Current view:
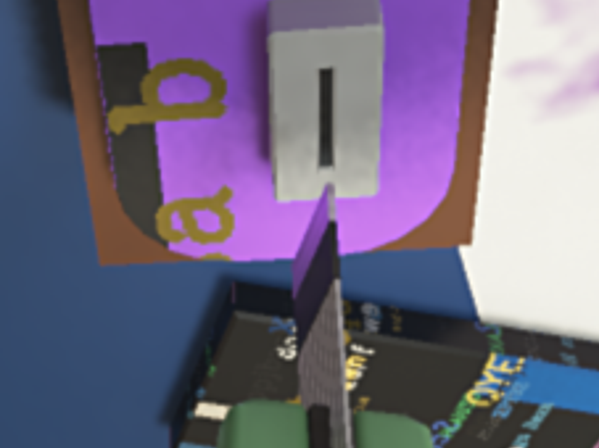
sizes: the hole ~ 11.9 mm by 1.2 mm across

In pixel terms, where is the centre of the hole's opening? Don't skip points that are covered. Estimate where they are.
[325, 121]

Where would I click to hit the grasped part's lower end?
[312, 224]

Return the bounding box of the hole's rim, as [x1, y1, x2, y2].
[319, 69, 333, 169]

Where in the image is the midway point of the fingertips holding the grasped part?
[322, 420]

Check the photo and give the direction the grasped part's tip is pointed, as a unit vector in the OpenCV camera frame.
[0.05, -0.82, 0.57]

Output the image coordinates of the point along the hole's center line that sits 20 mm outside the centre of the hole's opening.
[342, 288]

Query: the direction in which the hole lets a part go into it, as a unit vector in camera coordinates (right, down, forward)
[0.05, -0.77, 0.64]

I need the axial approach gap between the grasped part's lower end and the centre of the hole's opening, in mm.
10.7 mm

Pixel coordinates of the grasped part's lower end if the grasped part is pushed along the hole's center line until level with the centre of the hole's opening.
[305, 139]

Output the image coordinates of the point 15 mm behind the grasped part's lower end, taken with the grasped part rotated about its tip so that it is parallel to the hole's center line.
[323, 360]

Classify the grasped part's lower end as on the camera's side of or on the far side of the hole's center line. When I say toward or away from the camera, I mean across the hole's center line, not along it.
far side

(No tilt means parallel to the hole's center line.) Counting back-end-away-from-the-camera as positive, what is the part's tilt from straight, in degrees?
5 degrees

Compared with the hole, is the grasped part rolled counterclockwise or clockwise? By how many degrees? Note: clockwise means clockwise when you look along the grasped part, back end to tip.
clockwise, 15°
